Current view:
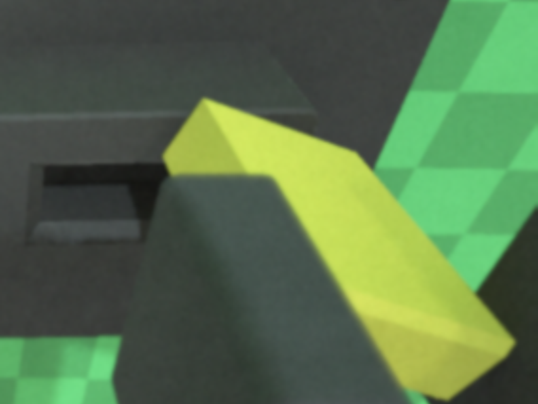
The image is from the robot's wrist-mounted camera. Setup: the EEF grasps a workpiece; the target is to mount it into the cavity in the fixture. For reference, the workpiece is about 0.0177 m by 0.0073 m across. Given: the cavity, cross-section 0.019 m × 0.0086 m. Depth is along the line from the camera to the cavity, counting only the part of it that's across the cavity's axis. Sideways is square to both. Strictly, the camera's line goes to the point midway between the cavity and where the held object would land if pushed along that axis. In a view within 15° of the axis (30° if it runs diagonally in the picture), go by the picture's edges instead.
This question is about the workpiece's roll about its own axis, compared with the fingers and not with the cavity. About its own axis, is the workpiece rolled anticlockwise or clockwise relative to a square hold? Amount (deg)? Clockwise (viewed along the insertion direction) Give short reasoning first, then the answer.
Across its leading end, its midline runs from x=239, y=168 to x=271, y=128
Square in the fingers, that would run from x=248, y=170 to x=262, y=126
So it's rolled about 21° clockwise
=> 21° clockwise
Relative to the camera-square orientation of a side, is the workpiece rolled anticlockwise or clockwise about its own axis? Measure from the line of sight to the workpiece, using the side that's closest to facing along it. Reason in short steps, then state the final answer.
Across its leading end, its midline runs from x=239, y=168 to x=271, y=128
Square to the camera, that would run from x=230, y=162 to x=281, y=135
So it's rolled about 31° anticlockwise
=> anticlockwise
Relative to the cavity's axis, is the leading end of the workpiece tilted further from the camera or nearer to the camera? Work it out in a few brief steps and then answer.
Leading end at x=255, y=149
20 mm back along its center line: x=355, y=303
If it were straight, that would be at x=354, y=310
The difference has a component of 6.5 px nearer to the camera
At about 7.71 px/mm, that's 6.5 / 7.71 = 0.8 mm
Its rear end leans asin(0.8 / 20) = 2° that way, so its leading end points further from the camera
=> further
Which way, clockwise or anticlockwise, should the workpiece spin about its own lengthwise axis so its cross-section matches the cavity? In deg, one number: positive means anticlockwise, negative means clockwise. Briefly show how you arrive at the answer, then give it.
Across its leading end, its midline runs from x=239, y=168 to x=271, y=128
Matched to the cavity, that would run from x=249, y=170 to x=261, y=126
So it's rolled about 23° clockwise
=> 23
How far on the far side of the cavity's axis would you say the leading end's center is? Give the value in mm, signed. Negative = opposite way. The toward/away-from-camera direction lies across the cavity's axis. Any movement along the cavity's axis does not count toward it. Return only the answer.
-1.5
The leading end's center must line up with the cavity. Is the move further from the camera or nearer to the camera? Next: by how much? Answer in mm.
1.5 mm further
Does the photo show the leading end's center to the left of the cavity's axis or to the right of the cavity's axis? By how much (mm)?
13.7 mm right
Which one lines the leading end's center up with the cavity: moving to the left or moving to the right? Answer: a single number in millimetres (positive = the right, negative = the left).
-13.7
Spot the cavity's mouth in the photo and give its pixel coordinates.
x=131, y=204
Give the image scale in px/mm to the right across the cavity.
9.3
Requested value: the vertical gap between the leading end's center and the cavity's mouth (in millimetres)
0.5
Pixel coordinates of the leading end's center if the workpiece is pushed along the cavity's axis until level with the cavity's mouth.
x=253, y=146
